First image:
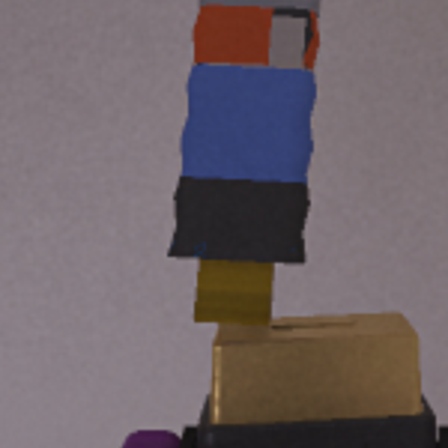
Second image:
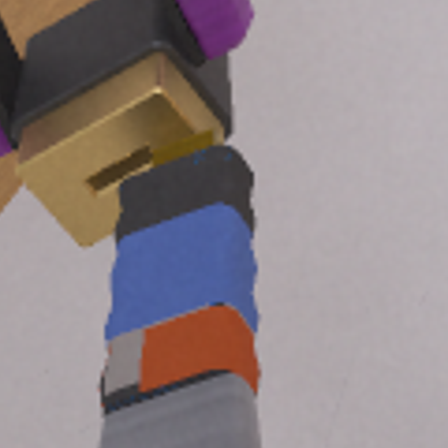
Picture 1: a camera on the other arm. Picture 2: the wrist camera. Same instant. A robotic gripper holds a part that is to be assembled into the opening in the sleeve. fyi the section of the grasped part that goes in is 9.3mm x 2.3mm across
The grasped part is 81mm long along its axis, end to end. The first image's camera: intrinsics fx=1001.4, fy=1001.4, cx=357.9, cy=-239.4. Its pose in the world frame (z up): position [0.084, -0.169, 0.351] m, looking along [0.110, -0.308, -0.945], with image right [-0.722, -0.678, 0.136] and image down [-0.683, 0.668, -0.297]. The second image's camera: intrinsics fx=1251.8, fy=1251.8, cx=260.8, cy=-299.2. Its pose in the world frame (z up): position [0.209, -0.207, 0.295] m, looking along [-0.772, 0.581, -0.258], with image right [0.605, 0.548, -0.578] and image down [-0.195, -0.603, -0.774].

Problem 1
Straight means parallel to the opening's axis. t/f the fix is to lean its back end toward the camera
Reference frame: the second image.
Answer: true
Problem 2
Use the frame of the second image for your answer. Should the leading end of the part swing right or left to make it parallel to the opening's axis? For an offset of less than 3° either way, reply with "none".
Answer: none
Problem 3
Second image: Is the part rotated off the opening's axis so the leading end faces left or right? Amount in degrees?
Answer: Right, 2°
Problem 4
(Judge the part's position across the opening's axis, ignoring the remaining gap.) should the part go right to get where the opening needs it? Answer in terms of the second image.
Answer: no
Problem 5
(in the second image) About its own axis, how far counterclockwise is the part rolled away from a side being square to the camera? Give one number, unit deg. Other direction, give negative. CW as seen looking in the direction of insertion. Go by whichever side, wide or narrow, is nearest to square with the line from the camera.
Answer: +28
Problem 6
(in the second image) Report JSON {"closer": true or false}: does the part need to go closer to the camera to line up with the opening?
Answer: {"closer": false}
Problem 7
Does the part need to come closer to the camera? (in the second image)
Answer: No.
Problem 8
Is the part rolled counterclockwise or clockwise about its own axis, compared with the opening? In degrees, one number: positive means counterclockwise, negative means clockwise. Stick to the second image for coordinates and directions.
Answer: -7
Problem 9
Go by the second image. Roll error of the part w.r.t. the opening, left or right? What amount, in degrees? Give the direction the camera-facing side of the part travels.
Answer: Right, 7°
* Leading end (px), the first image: (232, 323)
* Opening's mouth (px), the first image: (314, 325)
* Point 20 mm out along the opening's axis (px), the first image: (312, 151)
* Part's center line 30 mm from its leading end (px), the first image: (254, 70)
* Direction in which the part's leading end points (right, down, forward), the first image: [-0.05, 0.91, -0.41]
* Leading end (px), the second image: (187, 144)
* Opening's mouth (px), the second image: (121, 171)
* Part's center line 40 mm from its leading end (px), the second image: (178, 429)
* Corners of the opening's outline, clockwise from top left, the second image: (85, 182), (145, 148), (157, 161), (96, 195)
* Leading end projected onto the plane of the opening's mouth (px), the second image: (187, 141)
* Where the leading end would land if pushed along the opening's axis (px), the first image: (231, 328)
